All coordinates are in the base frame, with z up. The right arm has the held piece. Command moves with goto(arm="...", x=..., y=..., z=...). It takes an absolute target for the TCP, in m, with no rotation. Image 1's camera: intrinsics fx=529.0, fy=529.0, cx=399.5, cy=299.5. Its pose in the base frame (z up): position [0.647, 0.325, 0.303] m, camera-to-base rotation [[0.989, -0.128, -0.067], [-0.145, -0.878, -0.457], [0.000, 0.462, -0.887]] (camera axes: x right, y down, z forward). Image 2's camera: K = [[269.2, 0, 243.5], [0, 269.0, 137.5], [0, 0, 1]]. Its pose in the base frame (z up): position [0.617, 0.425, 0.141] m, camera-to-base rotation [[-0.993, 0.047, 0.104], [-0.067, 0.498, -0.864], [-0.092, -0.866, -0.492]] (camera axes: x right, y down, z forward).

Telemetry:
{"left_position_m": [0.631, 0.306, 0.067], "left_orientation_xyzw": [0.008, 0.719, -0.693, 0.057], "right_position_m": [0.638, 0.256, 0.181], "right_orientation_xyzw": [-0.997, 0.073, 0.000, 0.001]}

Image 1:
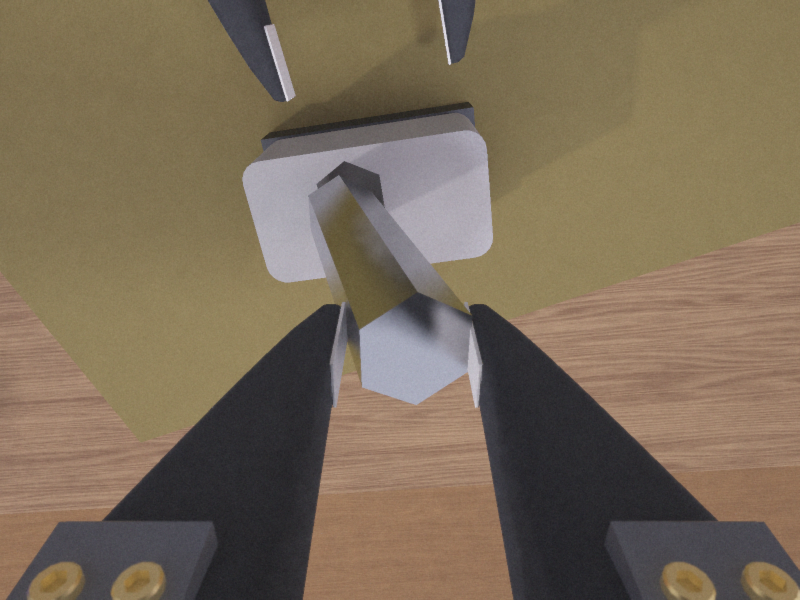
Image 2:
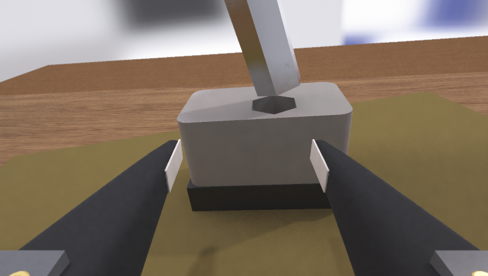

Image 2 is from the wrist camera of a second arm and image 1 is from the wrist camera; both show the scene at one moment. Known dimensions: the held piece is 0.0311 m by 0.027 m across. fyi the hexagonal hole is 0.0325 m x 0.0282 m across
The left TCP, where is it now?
[0.631, 0.306, 0.067]
